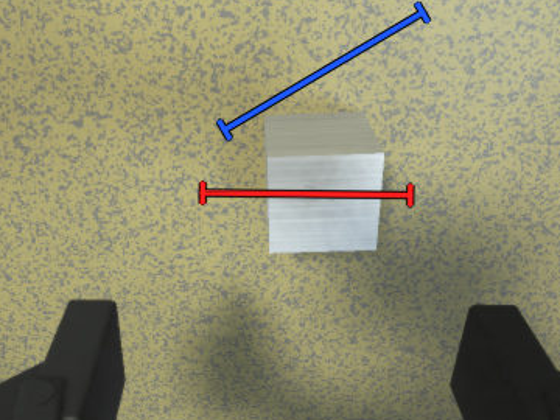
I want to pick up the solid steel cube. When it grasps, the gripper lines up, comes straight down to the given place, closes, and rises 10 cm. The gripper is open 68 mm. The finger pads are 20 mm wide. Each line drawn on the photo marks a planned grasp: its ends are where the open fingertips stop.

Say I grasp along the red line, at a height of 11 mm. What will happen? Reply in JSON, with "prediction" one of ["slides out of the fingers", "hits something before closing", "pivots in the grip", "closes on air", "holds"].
{"prediction": "holds"}
